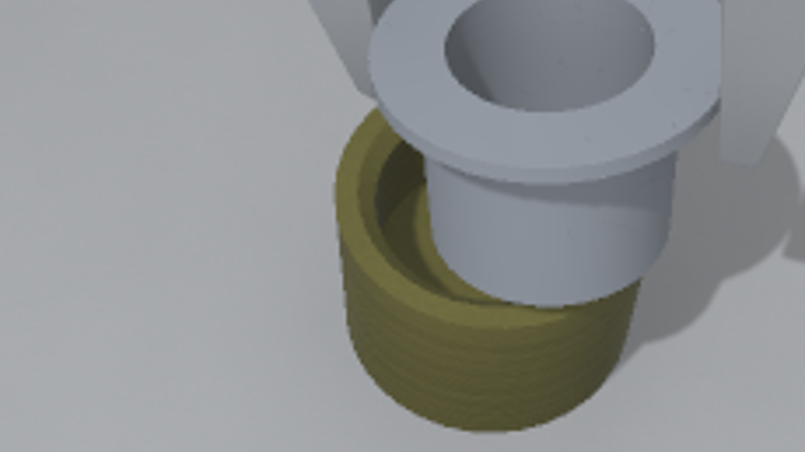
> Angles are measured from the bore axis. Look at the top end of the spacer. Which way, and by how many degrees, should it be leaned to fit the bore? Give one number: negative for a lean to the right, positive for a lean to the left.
-5.1°

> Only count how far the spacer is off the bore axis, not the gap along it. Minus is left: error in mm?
6.6 mm

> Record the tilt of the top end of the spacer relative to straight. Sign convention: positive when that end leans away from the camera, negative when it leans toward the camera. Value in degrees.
9.7°

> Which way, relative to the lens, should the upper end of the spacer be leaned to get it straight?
Toward the lens

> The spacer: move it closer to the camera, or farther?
Farther
